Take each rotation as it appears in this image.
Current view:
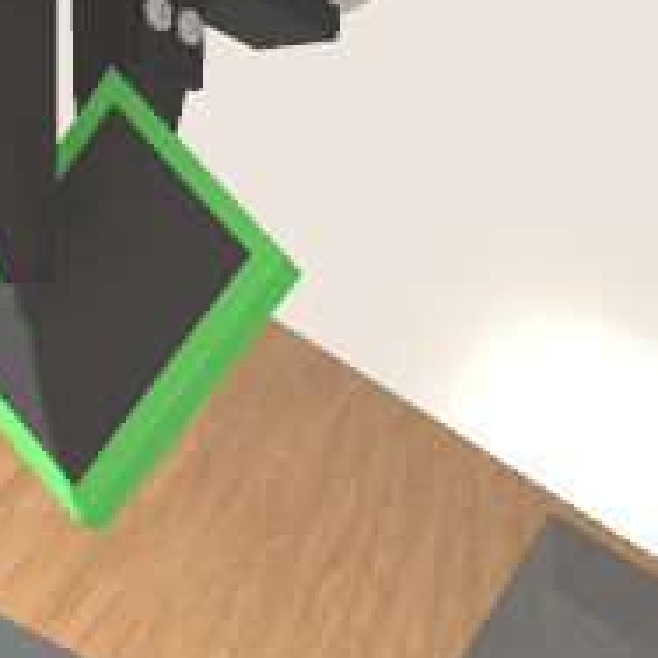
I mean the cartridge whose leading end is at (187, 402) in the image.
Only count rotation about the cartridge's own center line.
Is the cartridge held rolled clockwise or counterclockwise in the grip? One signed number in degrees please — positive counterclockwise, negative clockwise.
-17.5

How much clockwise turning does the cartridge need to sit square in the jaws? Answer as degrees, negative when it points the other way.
-17.5
